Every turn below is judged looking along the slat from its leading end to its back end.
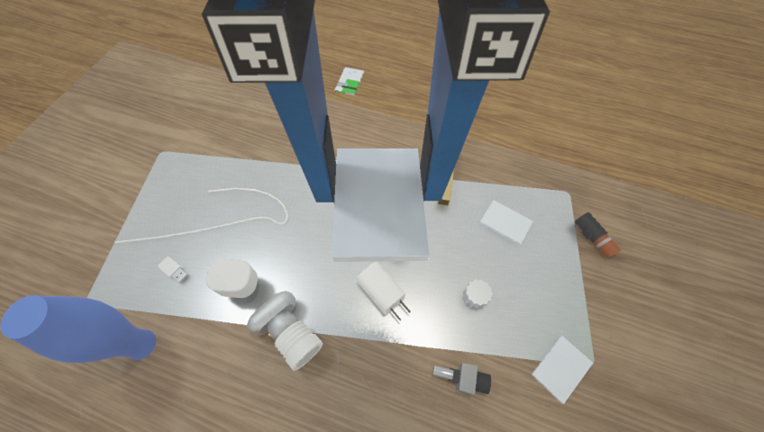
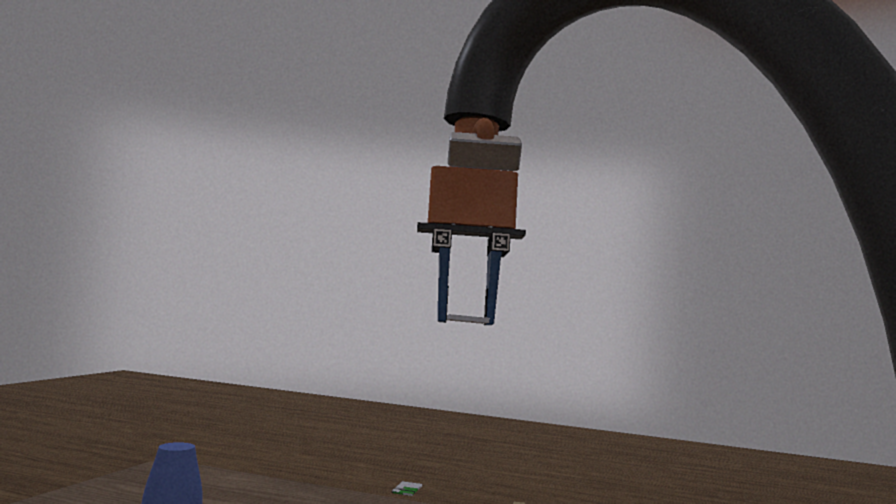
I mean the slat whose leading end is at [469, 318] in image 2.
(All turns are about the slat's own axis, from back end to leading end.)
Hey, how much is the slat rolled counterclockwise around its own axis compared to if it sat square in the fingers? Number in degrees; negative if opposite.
-1.8
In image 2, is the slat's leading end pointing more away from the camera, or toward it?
toward
